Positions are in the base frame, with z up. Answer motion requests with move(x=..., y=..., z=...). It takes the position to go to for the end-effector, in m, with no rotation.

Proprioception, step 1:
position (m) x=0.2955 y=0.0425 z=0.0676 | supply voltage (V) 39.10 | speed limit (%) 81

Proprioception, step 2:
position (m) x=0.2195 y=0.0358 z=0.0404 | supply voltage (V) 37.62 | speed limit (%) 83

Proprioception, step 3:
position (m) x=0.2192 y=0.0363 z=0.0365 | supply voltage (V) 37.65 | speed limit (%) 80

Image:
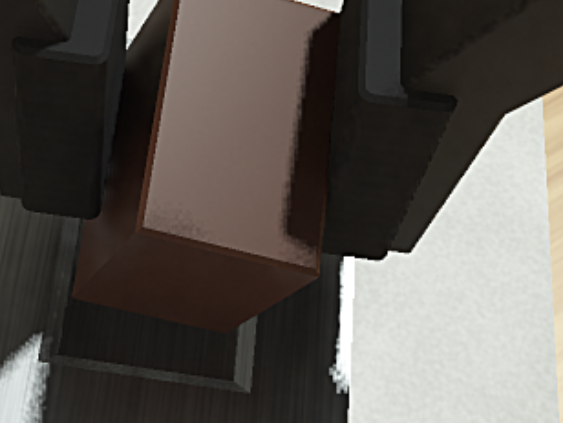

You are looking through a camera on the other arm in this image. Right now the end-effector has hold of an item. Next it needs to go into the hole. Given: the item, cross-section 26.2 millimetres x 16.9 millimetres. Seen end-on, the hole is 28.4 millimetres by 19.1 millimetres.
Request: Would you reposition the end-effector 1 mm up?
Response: move(x=0.2192, y=0.0363, z=0.0375)
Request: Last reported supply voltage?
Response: 37.65 V
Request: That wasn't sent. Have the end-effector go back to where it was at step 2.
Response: move(x=0.2195, y=0.0358, z=0.0404)
